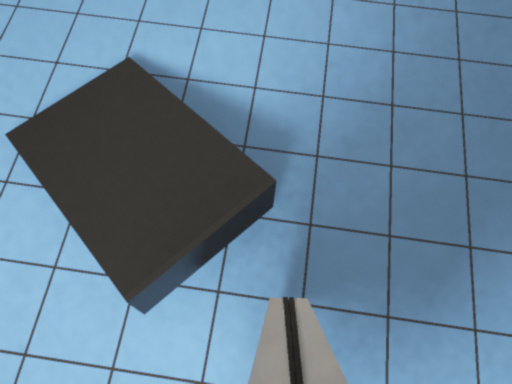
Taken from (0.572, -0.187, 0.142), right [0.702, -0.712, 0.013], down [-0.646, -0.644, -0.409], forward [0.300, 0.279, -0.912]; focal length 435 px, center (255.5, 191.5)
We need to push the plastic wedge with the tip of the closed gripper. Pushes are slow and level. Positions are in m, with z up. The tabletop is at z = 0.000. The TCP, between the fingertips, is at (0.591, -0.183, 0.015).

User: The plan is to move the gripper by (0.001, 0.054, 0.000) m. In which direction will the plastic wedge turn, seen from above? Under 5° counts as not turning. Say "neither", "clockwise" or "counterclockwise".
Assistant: neither
